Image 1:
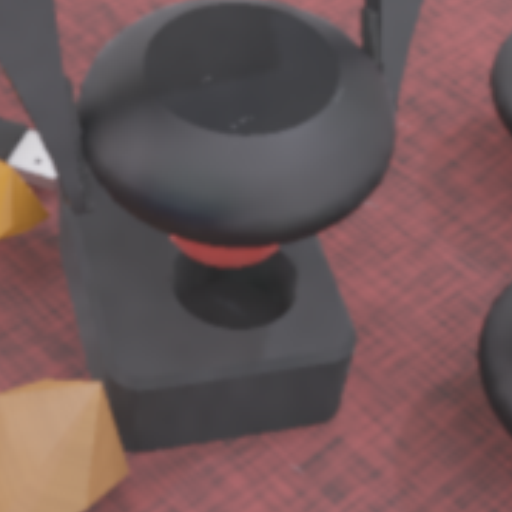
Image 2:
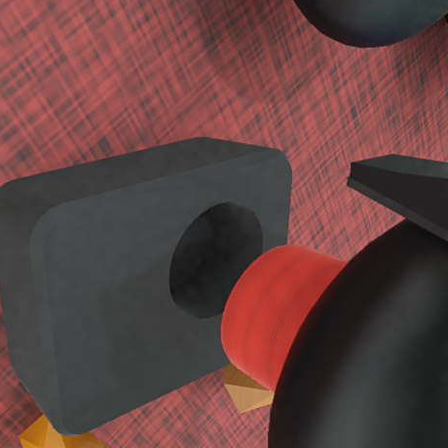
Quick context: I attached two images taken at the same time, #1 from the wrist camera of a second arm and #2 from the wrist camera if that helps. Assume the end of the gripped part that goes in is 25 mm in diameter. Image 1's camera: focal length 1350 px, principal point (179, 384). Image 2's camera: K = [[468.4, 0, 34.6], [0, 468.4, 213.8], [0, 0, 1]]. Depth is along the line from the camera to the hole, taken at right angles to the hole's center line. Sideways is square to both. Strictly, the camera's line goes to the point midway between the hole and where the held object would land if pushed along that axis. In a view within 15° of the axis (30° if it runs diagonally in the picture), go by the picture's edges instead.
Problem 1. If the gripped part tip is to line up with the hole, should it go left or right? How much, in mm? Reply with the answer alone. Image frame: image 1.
Right, 3.1 mm

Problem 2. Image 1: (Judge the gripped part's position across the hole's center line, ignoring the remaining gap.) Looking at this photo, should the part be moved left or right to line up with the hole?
It should be moved right.

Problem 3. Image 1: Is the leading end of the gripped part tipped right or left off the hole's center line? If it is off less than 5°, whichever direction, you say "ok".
ok

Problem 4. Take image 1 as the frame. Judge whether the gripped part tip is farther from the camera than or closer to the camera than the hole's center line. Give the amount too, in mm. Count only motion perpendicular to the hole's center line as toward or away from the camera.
Farther, 1.8 mm

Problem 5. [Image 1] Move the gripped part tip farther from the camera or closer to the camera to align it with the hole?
Closer

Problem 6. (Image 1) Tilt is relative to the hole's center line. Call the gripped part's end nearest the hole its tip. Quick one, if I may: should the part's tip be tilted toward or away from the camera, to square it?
Toward

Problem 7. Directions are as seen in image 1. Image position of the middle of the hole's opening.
(234, 279)

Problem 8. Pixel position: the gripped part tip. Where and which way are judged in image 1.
(226, 219)

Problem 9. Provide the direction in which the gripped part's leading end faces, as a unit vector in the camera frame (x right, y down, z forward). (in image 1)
[-0.04, 0.58, 0.81]

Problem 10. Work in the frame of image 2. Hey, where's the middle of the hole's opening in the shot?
(218, 262)

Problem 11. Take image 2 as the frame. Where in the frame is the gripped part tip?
(268, 306)

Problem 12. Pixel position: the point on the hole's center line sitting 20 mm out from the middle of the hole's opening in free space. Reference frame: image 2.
(306, 302)

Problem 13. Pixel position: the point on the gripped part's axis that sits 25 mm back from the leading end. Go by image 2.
(427, 388)

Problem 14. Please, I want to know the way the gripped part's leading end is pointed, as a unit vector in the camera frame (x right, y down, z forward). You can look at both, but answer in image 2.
[-0.45, -0.29, 0.85]

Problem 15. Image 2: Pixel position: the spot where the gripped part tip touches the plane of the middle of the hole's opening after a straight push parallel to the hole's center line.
(208, 275)

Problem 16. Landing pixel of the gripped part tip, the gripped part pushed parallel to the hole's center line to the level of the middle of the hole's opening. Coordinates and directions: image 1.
(220, 271)
